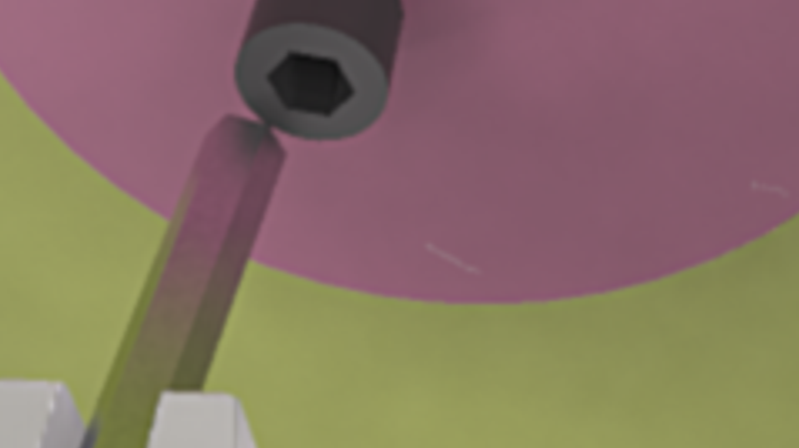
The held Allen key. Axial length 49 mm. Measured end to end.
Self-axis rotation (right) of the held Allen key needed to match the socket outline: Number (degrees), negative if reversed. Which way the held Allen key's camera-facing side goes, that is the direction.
0

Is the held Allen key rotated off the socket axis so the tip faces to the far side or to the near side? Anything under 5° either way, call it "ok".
ok

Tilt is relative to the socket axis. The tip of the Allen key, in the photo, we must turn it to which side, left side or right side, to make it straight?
left

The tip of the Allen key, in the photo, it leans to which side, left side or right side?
right

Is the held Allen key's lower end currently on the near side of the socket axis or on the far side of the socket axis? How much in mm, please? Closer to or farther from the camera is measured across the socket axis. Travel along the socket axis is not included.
Far side, 7 mm

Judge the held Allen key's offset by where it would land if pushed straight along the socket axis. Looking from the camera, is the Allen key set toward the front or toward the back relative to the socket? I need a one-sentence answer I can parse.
It is set toward the back.
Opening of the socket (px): (310, 84)
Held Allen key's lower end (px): (248, 140)
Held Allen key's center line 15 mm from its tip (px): (187, 296)
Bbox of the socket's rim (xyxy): [267, 51, 353, 116]
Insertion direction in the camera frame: [0.02, -0.59, 0.81]
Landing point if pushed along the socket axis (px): (249, 136)
